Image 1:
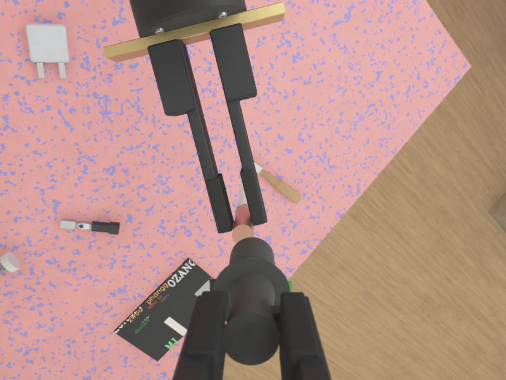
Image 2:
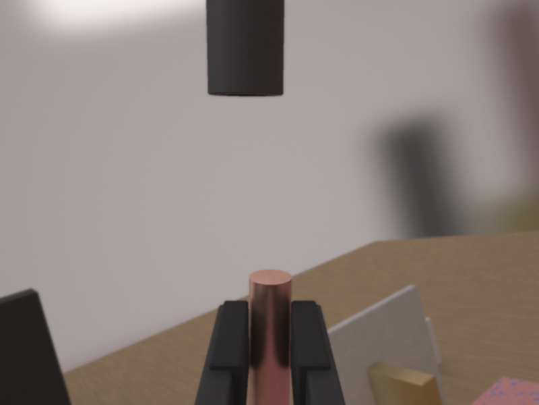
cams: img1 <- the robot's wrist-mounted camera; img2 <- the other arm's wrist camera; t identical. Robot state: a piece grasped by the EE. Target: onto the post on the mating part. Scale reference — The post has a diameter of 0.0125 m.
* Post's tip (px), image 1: x=242, y=235
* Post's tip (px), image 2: x=270, y=276
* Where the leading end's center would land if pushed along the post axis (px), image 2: x=246, y=281
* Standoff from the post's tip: 50.8 mm
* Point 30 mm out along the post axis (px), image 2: x=271, y=173
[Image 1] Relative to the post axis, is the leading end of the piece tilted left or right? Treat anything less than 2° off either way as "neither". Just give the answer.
neither
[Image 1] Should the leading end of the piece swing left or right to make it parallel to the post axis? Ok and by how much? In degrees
0°
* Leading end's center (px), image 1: x=252, y=257
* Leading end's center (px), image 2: x=245, y=95
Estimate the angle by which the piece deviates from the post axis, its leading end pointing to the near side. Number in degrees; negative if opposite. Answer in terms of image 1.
0
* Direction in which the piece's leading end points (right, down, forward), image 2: [-0.01, 0.98, 0.20]
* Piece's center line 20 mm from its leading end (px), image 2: x=245, y=12
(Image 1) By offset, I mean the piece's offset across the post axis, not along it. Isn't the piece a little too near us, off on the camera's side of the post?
Yes
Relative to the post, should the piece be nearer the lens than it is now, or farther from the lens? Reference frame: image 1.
Farther
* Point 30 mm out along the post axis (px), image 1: x=241, y=253
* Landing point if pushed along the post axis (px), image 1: x=252, y=225
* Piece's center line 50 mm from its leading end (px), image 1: x=251, y=313
